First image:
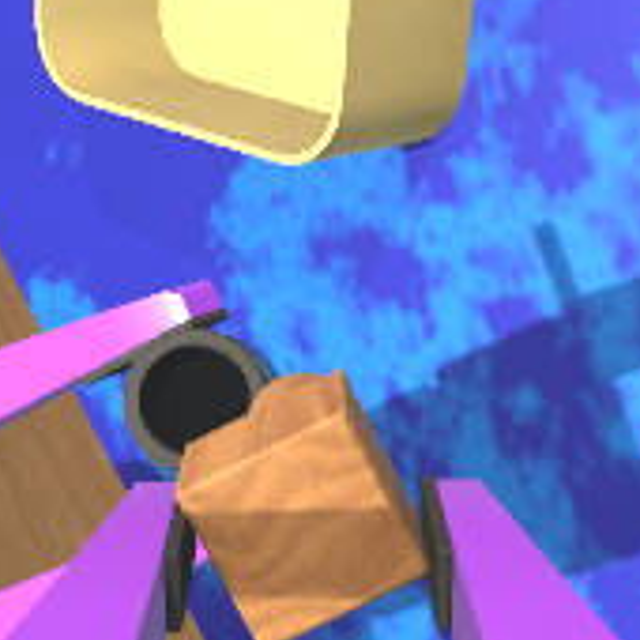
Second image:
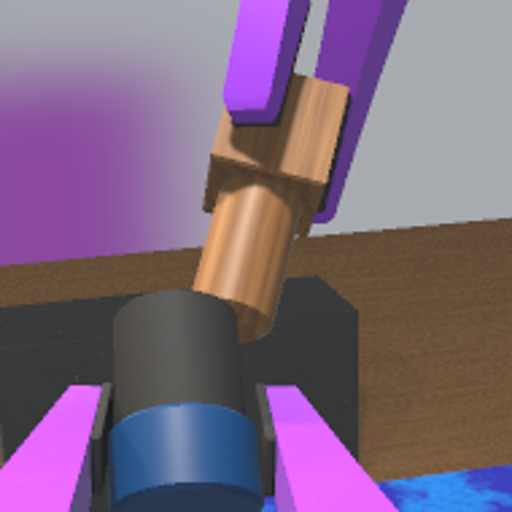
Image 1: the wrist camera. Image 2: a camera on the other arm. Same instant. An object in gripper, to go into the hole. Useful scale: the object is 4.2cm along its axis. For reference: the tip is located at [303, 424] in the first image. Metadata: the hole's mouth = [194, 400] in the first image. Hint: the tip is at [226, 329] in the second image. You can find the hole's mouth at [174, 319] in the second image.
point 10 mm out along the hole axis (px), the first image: [185, 394]
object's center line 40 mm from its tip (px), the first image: [303, 527]
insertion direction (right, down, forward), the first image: [0.04, 0.02, 1.00]
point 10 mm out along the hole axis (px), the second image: [171, 260]
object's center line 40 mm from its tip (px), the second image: [282, 115]
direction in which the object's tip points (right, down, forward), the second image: [-0.24, 0.91, -0.34]
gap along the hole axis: 4.0 mm
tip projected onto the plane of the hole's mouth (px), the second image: [228, 352]
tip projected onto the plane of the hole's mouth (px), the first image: [304, 426]

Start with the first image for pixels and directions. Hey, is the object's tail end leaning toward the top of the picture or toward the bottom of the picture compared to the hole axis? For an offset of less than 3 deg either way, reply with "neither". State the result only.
down

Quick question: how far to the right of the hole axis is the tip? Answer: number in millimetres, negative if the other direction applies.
+13.5

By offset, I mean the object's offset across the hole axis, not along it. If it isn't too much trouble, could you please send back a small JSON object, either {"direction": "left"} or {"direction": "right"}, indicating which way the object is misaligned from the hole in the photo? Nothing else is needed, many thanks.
{"direction": "right"}

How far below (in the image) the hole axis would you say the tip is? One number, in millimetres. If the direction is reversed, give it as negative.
+3.2

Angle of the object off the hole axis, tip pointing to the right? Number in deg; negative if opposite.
-2

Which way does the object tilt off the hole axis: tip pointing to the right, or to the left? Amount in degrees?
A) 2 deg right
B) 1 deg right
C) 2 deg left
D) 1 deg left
C

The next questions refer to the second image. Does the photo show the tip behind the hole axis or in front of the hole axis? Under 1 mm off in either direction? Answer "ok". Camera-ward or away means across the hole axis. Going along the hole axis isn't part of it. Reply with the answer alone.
behind

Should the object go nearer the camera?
Yes

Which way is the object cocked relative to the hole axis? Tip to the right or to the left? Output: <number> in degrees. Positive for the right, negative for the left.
-18

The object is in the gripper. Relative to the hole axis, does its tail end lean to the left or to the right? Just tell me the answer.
right
